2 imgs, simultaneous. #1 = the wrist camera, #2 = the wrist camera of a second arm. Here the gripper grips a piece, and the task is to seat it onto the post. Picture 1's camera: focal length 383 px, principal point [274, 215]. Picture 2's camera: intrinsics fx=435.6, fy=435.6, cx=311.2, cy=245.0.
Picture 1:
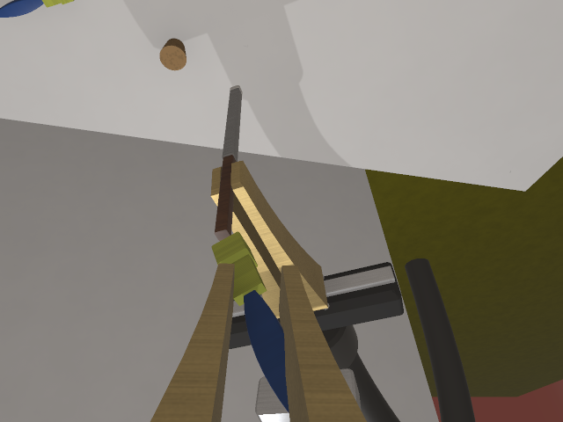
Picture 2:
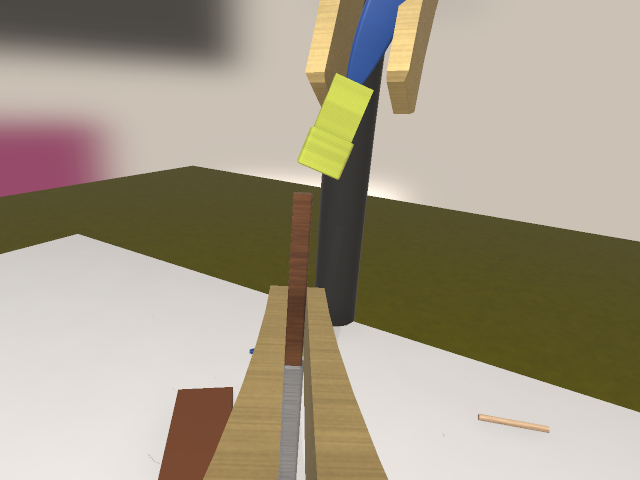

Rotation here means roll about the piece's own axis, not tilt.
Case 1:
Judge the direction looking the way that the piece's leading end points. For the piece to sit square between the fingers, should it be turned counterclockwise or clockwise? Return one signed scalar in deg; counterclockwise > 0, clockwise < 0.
-25
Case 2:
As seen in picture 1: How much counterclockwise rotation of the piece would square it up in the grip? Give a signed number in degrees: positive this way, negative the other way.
-25
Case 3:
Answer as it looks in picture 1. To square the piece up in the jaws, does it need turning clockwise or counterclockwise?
Clockwise
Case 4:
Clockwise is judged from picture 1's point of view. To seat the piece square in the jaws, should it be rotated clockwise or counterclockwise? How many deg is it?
25° clockwise
